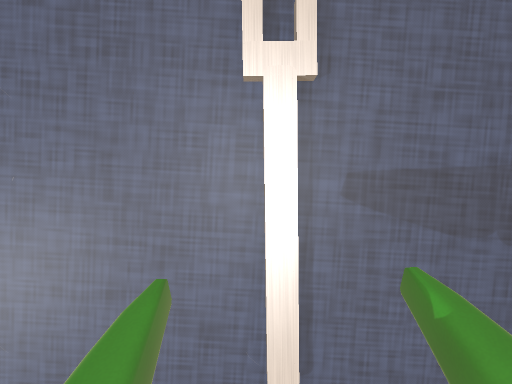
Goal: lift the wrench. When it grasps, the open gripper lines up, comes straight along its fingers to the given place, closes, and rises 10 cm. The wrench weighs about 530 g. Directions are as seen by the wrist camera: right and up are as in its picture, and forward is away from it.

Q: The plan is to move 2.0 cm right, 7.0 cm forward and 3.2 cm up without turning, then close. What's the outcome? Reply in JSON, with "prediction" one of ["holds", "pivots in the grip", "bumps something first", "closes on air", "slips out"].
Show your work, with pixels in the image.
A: Open fingertips: (237, 196) and (381, 189)
Their height above the table: 2.5 cm
Way in: clear.
Between the pads: nothing. They close 1.2 cm short of it.
Answer: {"prediction": "closes on air"}

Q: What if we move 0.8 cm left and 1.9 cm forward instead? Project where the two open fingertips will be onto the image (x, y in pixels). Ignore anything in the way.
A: (163, 275) and (362, 266)

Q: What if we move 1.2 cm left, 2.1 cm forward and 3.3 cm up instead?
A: (155, 196) and (351, 187)

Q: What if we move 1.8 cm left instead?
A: (118, 289) and (351, 278)
